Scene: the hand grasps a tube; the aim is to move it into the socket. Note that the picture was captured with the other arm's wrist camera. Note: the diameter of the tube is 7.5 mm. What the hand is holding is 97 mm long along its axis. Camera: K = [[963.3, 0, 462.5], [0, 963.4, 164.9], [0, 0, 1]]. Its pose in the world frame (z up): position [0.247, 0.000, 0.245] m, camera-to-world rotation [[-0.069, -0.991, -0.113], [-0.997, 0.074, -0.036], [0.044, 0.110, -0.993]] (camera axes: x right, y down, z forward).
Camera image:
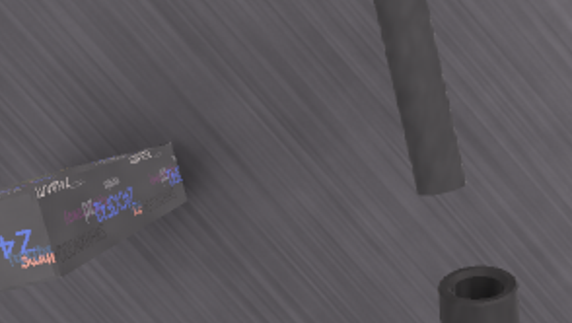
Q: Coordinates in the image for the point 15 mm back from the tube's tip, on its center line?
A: (420, 89)
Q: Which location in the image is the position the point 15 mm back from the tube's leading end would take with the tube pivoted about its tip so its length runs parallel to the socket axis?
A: (435, 90)
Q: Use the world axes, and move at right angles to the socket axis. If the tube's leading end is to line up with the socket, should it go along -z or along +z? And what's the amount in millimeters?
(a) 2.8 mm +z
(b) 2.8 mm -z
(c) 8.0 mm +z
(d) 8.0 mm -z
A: a
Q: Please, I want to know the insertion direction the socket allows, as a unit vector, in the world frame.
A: [-0.96, 0.00, -0.27]
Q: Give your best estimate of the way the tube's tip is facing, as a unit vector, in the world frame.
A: [-0.99, -0.14, -0.08]
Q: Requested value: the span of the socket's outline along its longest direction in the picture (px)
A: 51
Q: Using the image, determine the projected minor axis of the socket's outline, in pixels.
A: 25
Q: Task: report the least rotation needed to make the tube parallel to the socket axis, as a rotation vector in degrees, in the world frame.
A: [2, -10, -8]
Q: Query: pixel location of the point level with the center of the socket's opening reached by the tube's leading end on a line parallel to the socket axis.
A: (448, 276)
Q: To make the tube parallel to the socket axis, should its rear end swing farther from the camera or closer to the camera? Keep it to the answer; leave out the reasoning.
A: Closer
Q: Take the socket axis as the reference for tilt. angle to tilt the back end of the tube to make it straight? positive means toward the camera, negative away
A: +10°
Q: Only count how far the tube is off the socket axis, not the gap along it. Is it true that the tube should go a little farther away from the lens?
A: No
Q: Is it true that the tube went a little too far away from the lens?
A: Yes
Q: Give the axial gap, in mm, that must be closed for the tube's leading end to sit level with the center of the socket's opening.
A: 14.8 mm
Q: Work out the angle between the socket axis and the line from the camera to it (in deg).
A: 61
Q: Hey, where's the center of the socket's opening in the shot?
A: (477, 283)
